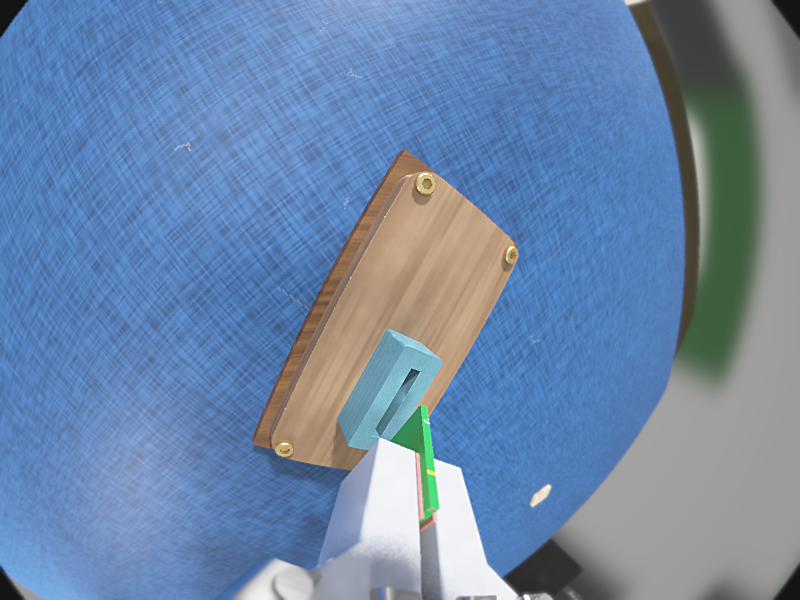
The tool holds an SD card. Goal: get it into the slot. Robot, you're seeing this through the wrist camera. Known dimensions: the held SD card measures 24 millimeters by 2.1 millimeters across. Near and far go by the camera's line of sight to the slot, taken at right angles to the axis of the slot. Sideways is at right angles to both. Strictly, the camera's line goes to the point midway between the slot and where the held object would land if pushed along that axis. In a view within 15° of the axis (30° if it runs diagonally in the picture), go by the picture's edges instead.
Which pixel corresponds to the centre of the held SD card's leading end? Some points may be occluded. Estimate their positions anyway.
[400, 433]

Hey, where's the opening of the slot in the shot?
[395, 405]

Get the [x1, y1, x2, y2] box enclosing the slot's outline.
[371, 368, 420, 437]

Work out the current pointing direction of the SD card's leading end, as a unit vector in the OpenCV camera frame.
[0.00, -0.31, 0.95]

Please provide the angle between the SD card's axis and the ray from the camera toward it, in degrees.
43.2

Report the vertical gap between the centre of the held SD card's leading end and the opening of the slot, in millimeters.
9.4

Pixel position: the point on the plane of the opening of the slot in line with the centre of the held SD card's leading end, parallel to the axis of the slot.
[387, 414]

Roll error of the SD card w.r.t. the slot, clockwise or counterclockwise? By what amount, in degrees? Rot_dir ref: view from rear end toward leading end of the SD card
0.9 deg counterclockwise

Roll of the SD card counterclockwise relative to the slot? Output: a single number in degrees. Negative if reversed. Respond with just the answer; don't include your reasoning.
0.9

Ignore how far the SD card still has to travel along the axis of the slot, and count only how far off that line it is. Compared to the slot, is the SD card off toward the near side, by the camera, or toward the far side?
Toward the far side, 1.5 mm.

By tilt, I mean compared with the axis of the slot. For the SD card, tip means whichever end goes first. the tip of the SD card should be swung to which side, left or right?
left

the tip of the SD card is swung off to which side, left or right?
right
